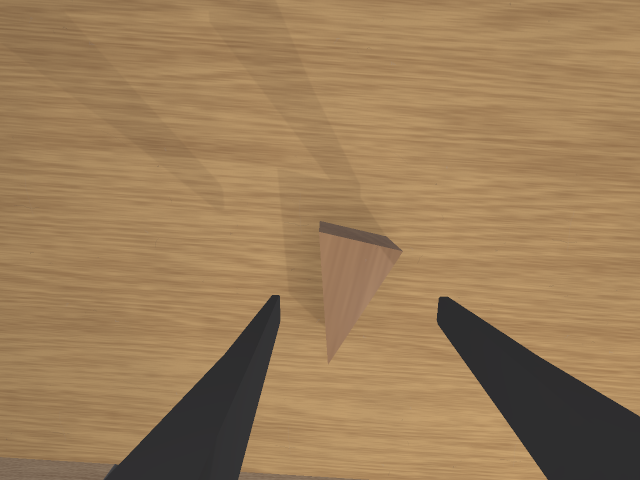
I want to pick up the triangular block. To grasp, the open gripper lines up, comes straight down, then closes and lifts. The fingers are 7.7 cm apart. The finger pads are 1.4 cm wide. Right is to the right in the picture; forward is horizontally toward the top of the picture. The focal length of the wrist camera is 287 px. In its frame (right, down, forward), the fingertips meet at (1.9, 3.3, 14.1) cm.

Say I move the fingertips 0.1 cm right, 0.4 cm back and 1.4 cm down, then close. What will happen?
The fingers miss it, and close on air.

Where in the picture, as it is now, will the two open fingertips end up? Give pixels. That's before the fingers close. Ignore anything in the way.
(286, 302) and (428, 304)

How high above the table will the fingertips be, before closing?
4.7 cm

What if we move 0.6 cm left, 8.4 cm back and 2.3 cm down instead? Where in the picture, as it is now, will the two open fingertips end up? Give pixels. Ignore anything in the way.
(280, 414) and (402, 416)

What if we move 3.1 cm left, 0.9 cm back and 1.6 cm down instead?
(229, 309) and (369, 311)

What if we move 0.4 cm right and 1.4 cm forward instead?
(288, 281) and (449, 282)

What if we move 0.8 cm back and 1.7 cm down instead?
(285, 307) and (424, 308)

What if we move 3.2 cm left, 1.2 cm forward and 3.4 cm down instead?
(233, 264) and (362, 265)

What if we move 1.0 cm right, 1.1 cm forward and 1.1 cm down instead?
(301, 278) and (450, 280)

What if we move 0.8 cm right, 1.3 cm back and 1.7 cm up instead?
(292, 352) and (467, 353)
